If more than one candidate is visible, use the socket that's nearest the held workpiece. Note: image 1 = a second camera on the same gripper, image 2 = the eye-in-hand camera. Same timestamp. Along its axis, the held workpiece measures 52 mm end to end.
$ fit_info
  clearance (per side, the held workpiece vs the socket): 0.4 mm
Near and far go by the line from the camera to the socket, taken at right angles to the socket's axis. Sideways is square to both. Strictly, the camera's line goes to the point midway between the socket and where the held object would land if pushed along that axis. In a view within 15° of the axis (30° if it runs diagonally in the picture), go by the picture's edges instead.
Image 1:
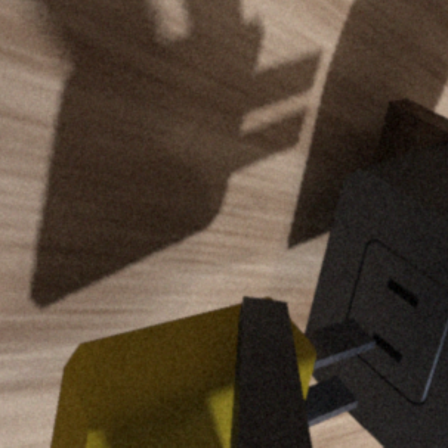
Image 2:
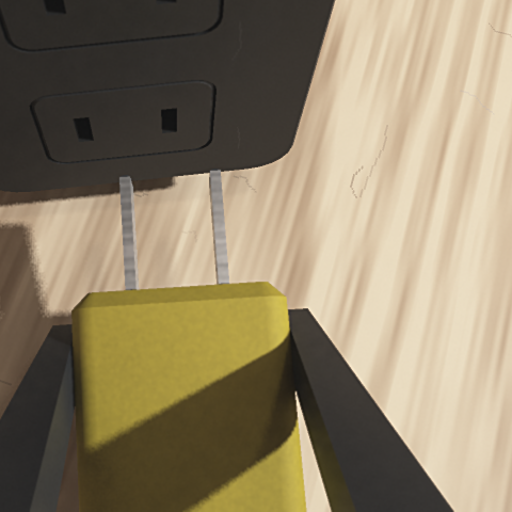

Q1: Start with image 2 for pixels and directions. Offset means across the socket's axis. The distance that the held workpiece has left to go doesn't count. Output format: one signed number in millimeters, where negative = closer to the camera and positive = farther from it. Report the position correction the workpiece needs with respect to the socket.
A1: -0.7
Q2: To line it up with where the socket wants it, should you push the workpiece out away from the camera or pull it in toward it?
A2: Pull in
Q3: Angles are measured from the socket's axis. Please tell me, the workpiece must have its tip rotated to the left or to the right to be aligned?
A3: To the left.
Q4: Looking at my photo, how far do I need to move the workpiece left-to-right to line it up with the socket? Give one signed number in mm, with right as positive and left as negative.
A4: -5.5 mm
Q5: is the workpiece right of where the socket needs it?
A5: yes
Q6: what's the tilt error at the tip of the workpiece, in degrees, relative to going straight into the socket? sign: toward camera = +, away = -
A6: +10°
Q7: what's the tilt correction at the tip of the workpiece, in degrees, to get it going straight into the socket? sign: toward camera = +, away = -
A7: -10°
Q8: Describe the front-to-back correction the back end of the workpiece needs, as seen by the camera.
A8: Leaning toward the camera
